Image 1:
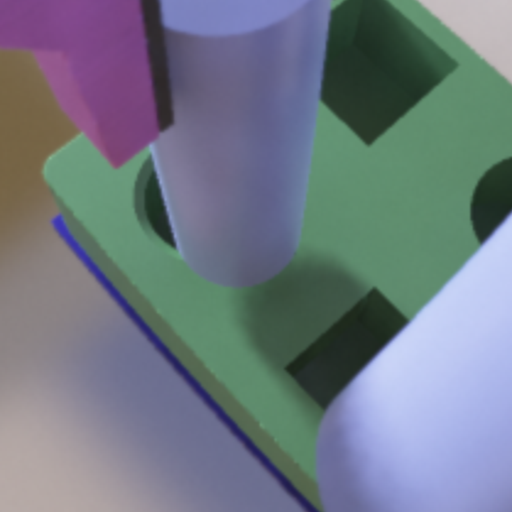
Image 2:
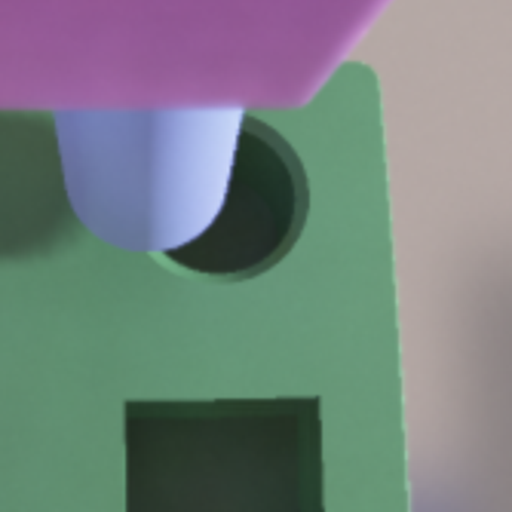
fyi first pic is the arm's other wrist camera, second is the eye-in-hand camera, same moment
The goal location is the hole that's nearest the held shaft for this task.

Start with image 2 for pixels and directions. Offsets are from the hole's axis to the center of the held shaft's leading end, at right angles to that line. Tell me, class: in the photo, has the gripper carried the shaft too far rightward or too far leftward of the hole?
It has carried it too far leftward.
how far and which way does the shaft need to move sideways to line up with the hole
11.1 mm right
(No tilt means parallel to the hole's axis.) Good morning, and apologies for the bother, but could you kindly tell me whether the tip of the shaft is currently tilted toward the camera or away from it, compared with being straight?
Toward
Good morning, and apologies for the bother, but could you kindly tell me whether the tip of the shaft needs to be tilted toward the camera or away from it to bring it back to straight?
Away
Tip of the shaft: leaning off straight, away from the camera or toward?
Toward
